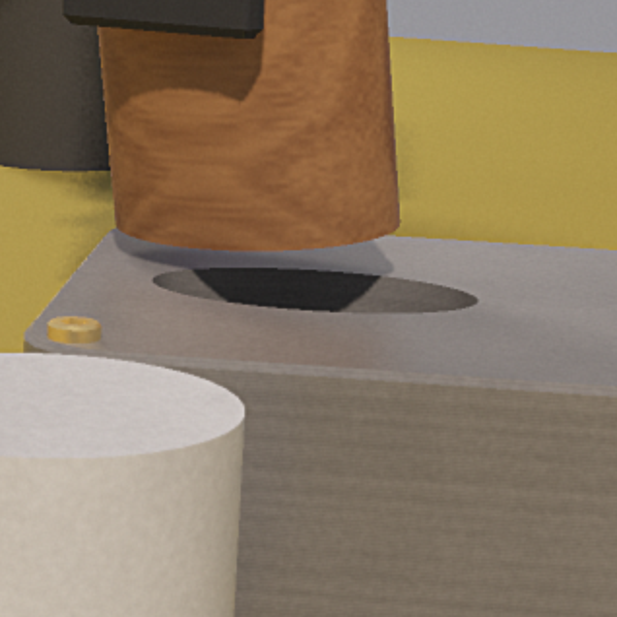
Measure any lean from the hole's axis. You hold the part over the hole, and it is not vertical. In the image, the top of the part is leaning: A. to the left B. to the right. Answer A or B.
A
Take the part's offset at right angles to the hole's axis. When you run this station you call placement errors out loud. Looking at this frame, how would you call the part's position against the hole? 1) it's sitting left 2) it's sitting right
1
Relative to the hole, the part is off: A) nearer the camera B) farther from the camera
B
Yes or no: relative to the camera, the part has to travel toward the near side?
Yes
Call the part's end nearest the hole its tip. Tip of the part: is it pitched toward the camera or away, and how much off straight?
Away, 6°
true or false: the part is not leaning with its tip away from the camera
false
